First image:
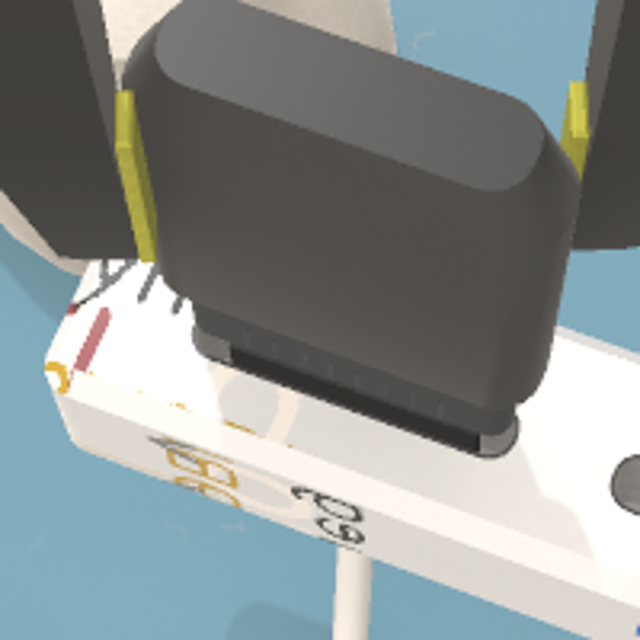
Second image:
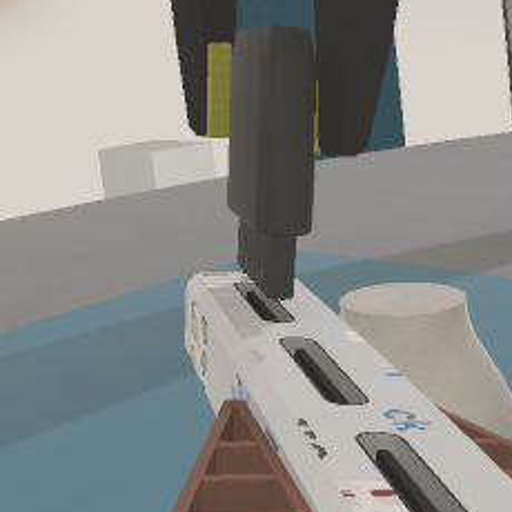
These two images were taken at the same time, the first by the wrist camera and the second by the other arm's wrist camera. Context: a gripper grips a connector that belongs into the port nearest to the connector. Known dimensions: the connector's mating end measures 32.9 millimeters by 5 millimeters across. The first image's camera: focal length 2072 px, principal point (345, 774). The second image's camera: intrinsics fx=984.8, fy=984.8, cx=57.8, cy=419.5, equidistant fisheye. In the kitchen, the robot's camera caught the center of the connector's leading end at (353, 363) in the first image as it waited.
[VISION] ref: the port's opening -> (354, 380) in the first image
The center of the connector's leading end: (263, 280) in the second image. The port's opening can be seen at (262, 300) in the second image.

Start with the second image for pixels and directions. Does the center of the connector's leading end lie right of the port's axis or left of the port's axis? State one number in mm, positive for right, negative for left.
0.0
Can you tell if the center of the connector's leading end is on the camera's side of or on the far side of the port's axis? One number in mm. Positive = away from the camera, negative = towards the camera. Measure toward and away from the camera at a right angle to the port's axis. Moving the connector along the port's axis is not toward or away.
0.0
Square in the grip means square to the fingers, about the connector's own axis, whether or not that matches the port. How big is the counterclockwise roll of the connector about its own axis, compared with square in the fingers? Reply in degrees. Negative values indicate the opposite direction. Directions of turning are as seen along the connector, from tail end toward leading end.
-23
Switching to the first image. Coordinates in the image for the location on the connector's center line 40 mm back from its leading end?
(348, 137)
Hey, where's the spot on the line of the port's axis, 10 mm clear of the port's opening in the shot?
(352, 334)
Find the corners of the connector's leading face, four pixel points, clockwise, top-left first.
(208, 284), (520, 398), (501, 443), (189, 328)
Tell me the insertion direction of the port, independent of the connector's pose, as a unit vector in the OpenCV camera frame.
[0.03, 0.25, 0.97]
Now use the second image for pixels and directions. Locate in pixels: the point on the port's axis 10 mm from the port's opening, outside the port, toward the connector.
(264, 248)
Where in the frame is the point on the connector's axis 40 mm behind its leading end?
(271, 64)
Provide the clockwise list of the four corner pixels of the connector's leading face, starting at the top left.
(235, 262), (259, 263), (295, 300), (267, 299)
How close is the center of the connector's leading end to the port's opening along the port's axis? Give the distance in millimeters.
4.0 mm
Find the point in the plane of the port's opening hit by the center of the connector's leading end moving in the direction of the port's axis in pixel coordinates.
(262, 300)
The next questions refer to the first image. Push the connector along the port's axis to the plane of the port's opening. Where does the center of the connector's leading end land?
(354, 380)
